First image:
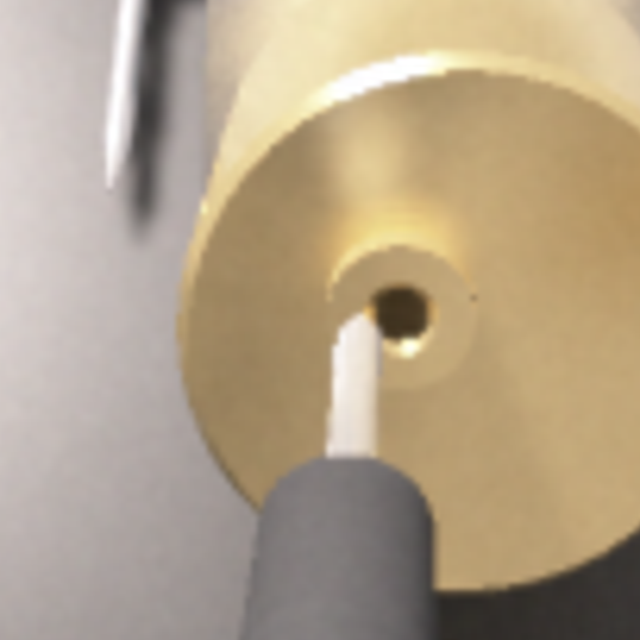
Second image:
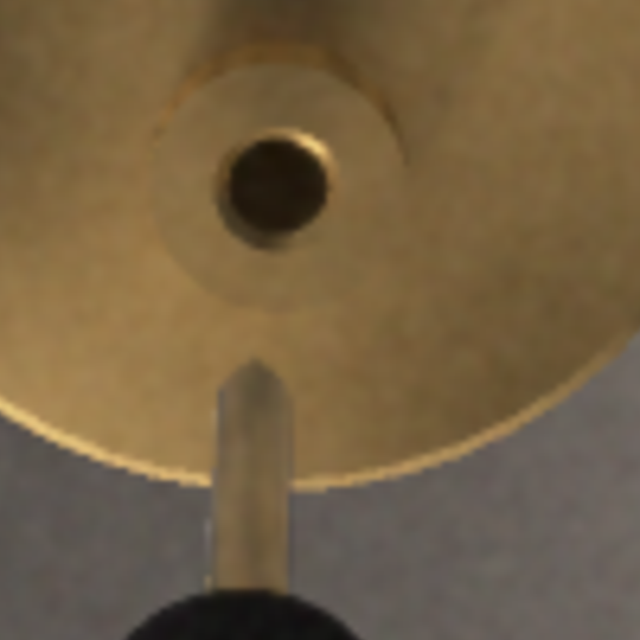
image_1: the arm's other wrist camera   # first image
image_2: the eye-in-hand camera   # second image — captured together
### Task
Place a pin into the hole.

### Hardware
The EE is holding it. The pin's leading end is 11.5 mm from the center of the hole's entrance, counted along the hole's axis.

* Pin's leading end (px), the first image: (361, 316)
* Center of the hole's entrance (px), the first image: (400, 318)
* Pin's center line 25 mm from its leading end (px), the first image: (353, 434)
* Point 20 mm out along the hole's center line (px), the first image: (399, 400)
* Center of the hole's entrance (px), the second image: (277, 191)
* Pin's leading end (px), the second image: (255, 361)
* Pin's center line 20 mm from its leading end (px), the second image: (250, 512)
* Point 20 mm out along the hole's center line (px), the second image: (270, 321)
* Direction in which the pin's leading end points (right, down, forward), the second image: [-0.01, -0.51, 0.86]
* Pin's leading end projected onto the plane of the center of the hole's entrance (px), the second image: (260, 285)
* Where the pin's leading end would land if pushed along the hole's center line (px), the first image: (364, 273)

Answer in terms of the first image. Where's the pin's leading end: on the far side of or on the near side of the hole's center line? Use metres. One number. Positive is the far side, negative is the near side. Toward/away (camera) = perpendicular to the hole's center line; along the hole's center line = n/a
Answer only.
-0.0044

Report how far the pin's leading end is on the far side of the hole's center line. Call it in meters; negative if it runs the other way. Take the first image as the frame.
-0.0044

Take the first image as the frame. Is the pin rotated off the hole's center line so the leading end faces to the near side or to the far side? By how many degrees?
0.9 degrees to the near side
